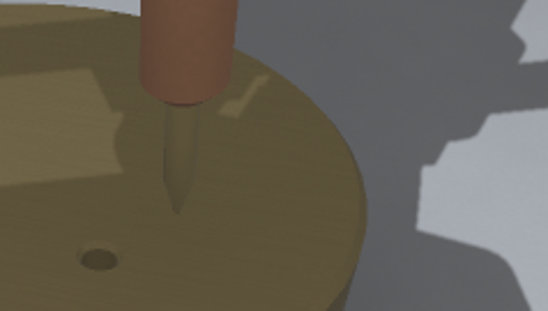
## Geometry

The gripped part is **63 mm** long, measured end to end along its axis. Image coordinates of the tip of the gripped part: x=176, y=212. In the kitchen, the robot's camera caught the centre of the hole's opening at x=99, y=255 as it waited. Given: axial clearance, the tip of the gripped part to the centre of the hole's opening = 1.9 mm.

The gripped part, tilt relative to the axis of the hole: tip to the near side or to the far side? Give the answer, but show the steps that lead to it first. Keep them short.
If it were straight, the gripped part would be seen about 54° from end-on
It's seen about 47° from end-on
Its upper end leans 54 - 47 = 7° to the near side, so its tip points to the far side
=> far side
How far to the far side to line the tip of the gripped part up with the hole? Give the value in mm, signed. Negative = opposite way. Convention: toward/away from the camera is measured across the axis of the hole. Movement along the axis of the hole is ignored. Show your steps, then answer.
Tip at x=176, y=212, hole at x=99, y=255
Gap along the axis ≈ 1.9 mm
Pushed straight in, it lands at x=175, y=224
Its miss has a component of 36.8 px to the far side
Scale that way ≈ 4.79 px/mm
Offset = 36.8 / 4.79 = 7.7 mm
=> -7.7
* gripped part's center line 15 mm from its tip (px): x=182, y=117
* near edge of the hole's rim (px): x=98, y=266
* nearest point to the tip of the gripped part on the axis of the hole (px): x=100, y=243
